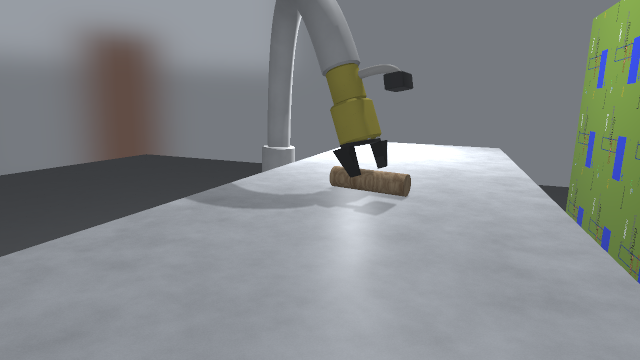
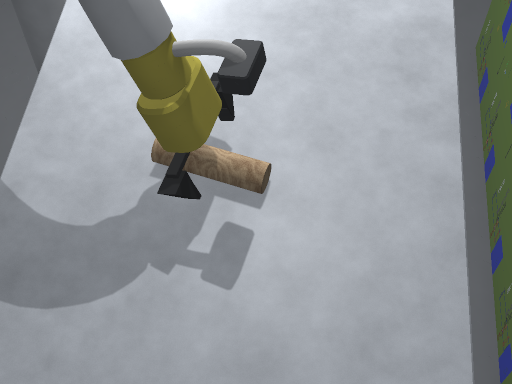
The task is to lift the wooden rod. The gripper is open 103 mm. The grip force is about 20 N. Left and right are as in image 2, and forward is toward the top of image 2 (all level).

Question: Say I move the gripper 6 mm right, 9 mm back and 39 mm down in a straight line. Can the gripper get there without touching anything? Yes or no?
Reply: No
